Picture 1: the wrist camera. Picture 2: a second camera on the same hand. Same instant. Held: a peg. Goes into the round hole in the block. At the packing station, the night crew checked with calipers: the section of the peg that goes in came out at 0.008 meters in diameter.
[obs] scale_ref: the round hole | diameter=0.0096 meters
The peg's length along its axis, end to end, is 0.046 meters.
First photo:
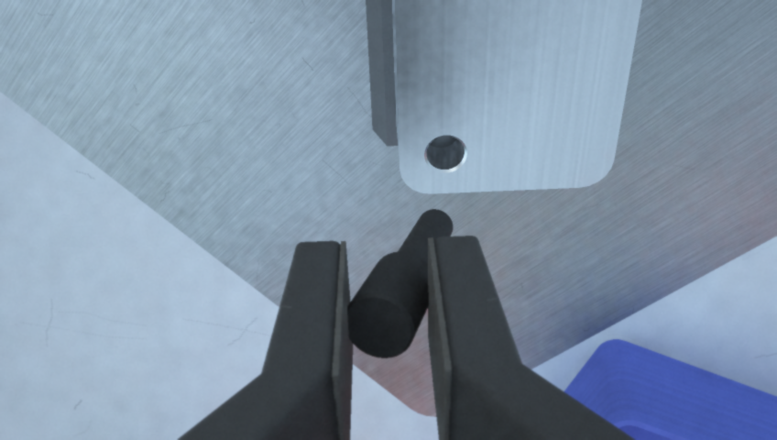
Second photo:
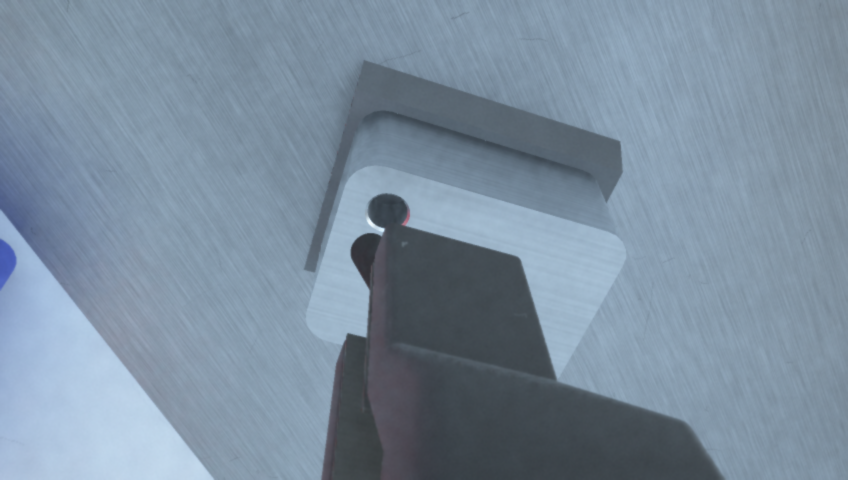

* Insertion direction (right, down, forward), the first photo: [-0.02, -0.56, 0.83]
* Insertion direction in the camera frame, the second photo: [0.00, -0.53, 0.85]
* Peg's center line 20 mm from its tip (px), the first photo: [415, 261]
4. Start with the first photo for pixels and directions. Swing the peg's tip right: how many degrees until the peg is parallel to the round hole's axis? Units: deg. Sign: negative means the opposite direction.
-14
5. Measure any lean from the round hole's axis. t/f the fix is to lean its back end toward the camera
false
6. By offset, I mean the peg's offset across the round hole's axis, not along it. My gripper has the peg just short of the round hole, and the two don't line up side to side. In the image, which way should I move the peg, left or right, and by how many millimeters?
Right, 5 mm
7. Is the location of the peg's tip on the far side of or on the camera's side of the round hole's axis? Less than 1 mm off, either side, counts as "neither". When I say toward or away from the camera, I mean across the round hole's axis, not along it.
Far side
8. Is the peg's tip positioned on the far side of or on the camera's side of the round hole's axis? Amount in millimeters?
4 mm to the far side
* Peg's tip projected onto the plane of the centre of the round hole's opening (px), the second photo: [375, 192]
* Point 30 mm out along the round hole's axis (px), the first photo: [458, 221]
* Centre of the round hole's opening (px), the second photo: [387, 213]
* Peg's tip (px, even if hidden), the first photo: [436, 224]
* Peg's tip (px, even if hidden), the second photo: [368, 250]
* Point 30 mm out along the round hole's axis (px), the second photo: [381, 287]
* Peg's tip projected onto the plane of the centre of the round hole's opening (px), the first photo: [428, 169]
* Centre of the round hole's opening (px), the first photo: [445, 154]
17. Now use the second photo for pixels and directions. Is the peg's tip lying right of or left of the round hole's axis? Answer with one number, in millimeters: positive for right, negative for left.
-3
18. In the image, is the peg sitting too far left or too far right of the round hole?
Left
